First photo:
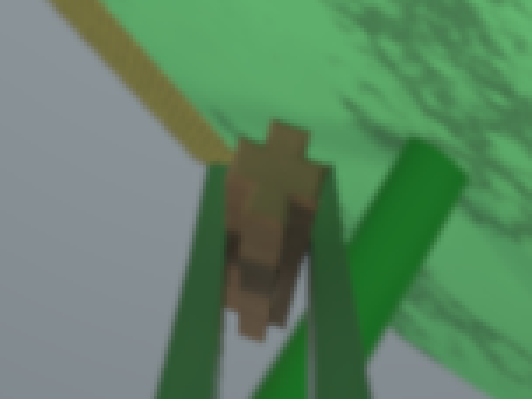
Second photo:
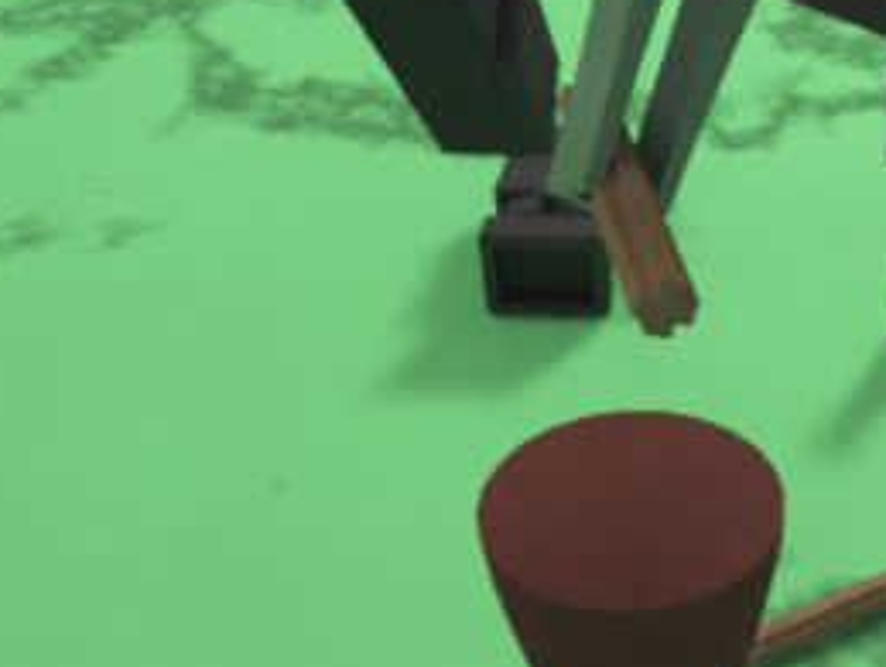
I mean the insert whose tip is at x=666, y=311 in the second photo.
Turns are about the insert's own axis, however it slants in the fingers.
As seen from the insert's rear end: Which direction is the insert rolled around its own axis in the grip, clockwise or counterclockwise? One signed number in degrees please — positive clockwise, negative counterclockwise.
+16
